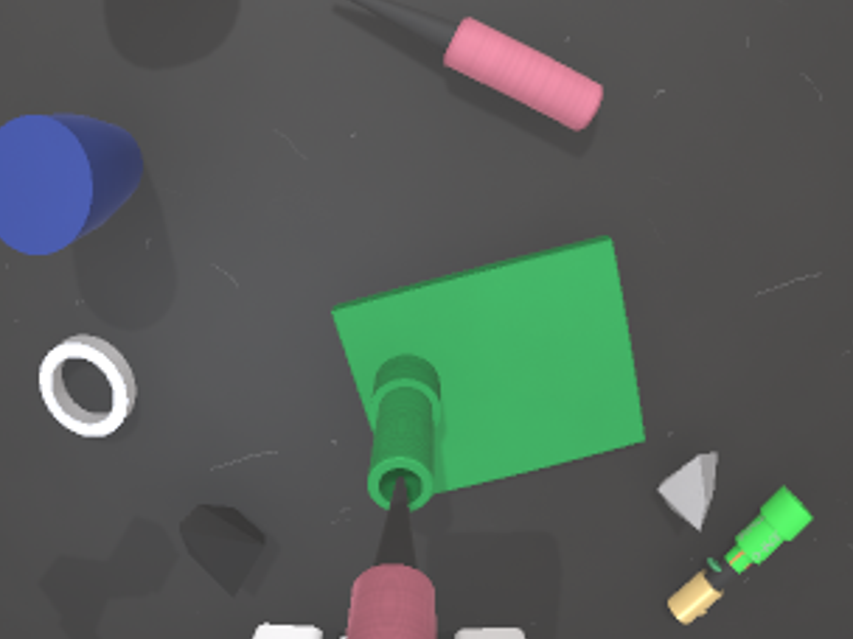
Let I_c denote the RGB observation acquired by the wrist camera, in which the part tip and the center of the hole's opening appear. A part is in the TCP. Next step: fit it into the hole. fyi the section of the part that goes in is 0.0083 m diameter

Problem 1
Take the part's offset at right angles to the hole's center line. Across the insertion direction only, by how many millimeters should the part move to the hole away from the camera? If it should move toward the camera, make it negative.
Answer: +2 mm
